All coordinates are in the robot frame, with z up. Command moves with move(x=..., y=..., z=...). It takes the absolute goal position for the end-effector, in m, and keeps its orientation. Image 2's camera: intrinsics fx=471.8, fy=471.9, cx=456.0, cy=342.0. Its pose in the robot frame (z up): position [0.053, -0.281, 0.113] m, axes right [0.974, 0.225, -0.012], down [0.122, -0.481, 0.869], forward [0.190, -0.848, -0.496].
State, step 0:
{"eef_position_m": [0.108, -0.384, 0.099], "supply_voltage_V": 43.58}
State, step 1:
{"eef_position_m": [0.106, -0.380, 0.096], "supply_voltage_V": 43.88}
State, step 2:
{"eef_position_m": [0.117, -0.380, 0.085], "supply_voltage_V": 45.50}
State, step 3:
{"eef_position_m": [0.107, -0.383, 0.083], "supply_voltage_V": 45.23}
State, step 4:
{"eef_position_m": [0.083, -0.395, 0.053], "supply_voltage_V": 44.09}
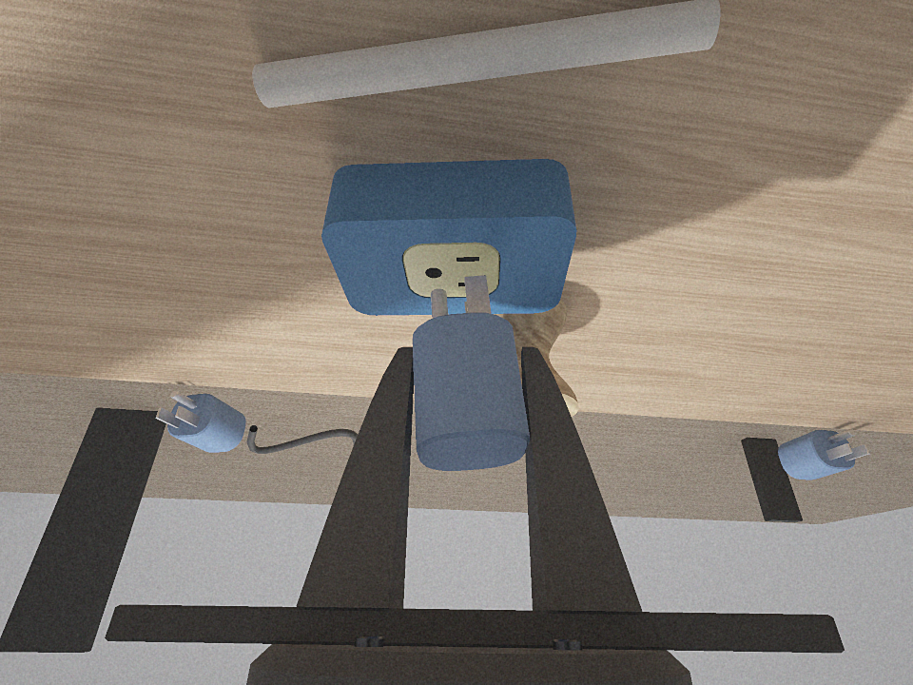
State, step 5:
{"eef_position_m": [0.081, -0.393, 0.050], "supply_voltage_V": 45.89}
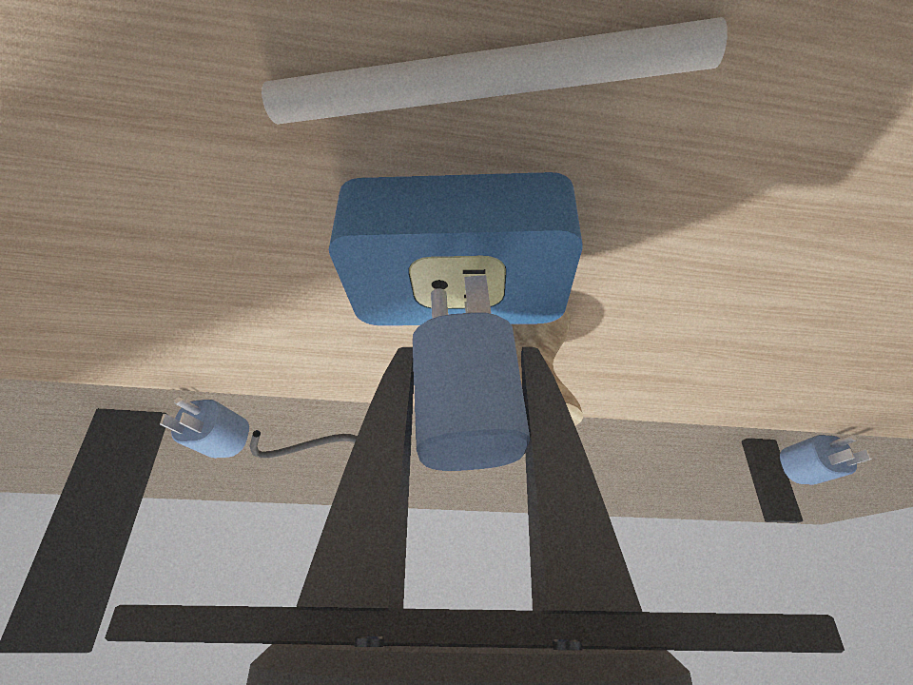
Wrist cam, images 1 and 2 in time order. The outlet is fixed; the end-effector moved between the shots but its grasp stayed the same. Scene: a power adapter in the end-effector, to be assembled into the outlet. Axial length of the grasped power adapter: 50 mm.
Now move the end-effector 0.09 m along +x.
move(x=0.171, y=-0.393, z=0.050)
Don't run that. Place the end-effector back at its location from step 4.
move(x=0.083, y=-0.395, z=0.053)
